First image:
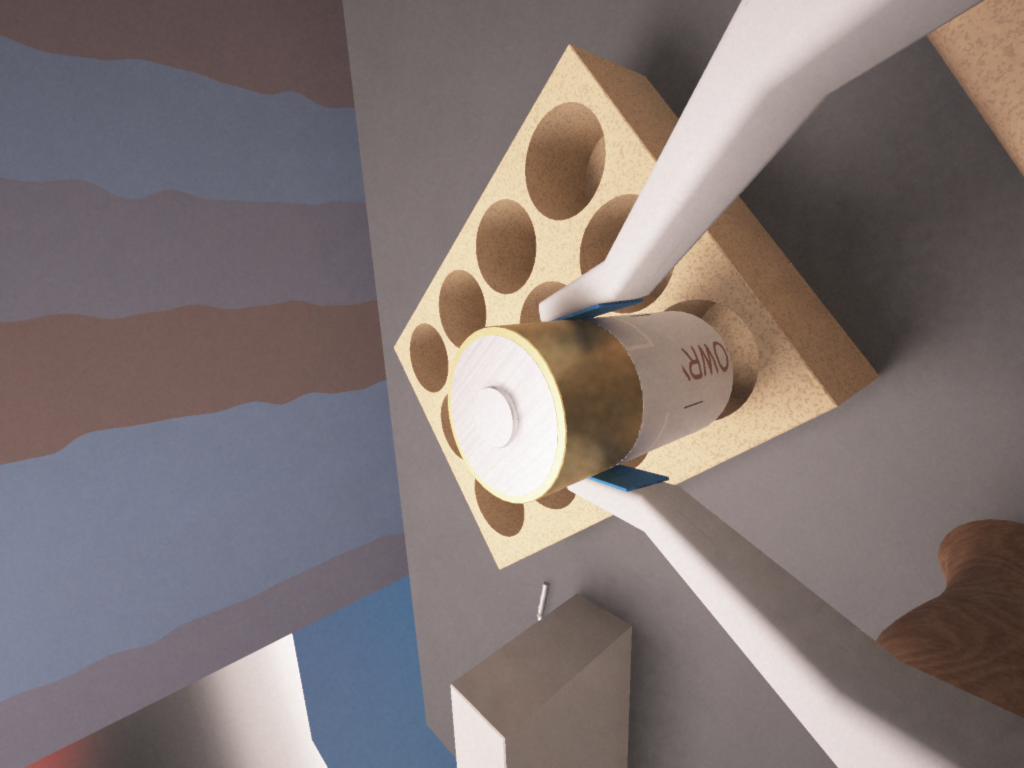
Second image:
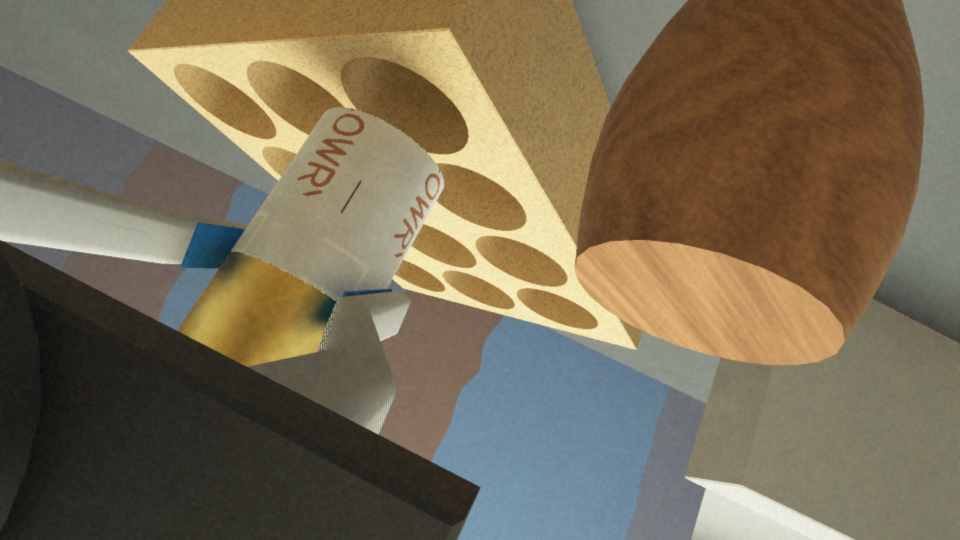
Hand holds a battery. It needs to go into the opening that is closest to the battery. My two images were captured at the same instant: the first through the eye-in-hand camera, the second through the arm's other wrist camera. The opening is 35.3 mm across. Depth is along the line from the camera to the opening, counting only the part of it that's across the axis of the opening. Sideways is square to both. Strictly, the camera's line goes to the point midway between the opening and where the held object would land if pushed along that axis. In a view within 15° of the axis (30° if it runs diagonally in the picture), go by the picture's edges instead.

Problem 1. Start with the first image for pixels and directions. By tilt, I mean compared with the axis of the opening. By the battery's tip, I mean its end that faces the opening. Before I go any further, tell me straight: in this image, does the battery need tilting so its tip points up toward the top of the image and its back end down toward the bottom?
Yes
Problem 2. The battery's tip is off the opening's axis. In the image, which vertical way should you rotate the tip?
Up
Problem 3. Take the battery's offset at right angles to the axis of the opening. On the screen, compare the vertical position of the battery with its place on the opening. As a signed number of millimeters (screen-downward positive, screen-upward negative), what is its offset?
+1.2 mm
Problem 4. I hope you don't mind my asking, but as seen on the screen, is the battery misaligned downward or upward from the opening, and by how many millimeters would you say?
Downward, 1.2 mm
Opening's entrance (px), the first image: [694, 361]
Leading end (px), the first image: [671, 373]
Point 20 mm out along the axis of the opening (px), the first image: [656, 373]
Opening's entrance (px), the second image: [404, 110]
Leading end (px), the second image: [384, 153]
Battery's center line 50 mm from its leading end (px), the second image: [271, 335]
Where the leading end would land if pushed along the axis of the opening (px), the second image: [408, 110]
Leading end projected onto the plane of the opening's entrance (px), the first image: [696, 365]
